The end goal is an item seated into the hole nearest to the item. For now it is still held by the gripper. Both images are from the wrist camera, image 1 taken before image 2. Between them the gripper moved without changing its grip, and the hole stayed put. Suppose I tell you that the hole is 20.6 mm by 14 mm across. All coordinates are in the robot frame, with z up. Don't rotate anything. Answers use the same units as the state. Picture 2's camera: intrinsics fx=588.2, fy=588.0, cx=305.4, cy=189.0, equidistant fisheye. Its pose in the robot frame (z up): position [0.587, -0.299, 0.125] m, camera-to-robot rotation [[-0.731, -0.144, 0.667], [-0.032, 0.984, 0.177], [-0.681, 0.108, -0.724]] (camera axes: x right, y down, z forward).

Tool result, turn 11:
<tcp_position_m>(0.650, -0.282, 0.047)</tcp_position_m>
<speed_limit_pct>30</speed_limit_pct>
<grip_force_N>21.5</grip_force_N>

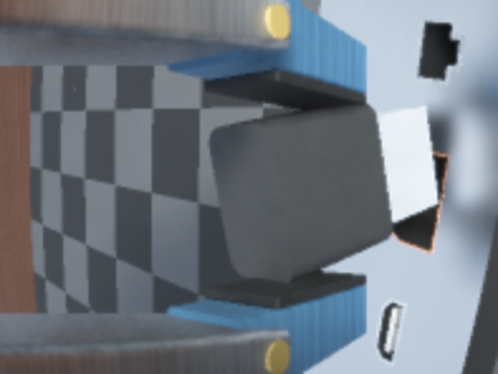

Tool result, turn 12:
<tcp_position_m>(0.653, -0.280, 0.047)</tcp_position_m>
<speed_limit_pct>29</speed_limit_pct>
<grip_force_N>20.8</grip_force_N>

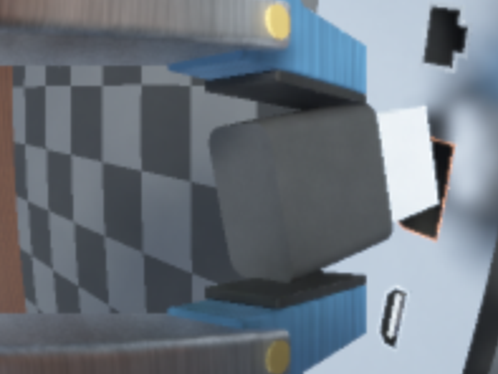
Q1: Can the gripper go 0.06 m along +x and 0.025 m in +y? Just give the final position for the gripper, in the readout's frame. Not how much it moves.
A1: (0.713, -0.255, 0.047)
